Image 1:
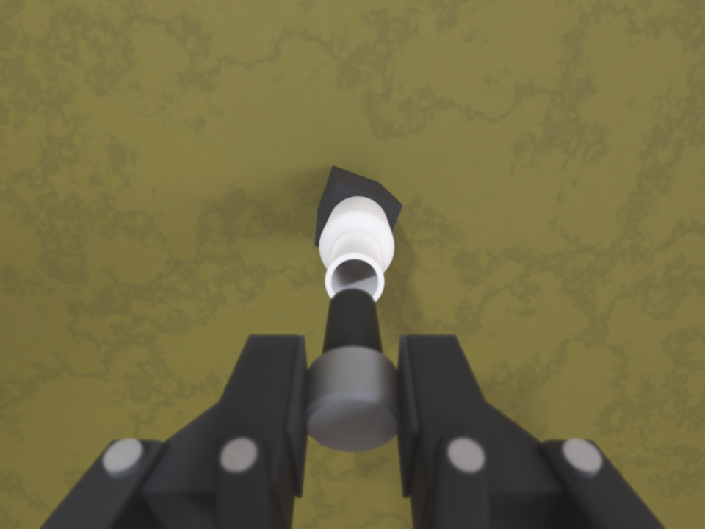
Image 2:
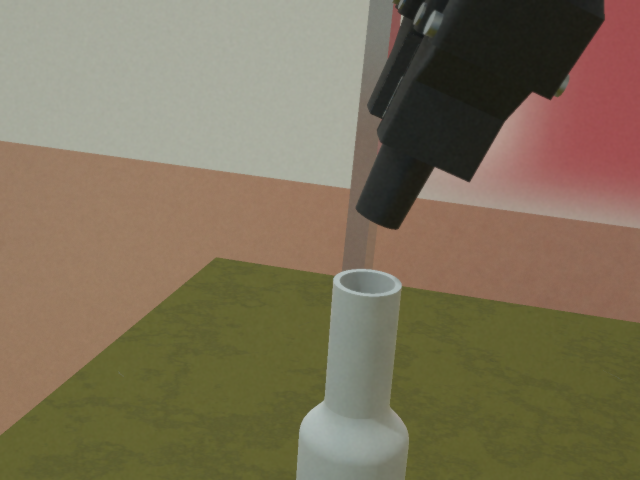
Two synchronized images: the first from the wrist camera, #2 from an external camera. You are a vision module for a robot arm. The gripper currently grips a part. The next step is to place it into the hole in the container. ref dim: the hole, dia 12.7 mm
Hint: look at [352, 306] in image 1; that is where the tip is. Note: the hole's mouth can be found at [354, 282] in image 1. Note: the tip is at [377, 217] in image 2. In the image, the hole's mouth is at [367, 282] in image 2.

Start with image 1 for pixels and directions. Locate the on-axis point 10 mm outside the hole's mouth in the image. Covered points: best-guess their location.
[353, 294]
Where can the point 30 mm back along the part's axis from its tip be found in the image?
[352, 422]
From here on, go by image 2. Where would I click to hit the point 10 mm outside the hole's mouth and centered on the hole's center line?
[371, 241]
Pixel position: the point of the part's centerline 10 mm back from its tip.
[397, 177]
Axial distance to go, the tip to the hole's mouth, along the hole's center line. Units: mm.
15.7 mm
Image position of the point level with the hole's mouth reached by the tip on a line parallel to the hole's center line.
[371, 282]
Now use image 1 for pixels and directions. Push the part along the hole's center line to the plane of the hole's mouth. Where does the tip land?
[353, 285]
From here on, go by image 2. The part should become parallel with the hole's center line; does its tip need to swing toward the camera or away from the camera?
away
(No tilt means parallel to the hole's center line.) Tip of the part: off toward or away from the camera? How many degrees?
Toward, 4°
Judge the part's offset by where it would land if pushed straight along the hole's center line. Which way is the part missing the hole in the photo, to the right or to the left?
It's missing it to the right.
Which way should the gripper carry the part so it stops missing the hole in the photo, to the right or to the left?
It should carry it to the left.
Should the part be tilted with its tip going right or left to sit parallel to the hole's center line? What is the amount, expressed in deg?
right, 21°
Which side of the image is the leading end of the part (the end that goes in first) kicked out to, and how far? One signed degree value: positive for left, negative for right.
21°
